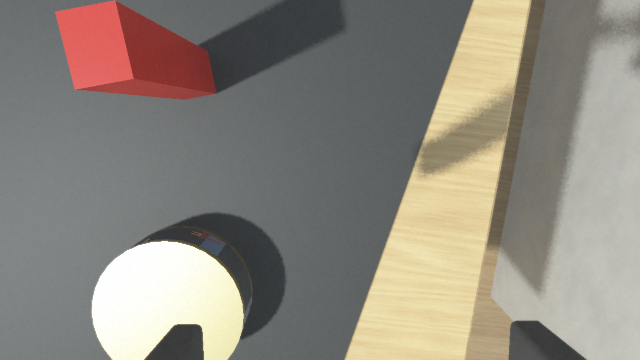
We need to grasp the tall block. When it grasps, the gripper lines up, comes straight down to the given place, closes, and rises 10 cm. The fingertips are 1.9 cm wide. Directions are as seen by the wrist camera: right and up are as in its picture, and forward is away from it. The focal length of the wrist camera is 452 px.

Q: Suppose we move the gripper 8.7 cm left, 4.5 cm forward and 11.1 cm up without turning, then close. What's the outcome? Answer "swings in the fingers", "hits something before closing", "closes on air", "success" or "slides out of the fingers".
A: success

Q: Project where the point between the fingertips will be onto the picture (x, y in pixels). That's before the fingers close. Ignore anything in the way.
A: (123, 22)

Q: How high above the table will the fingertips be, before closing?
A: 9.2 cm
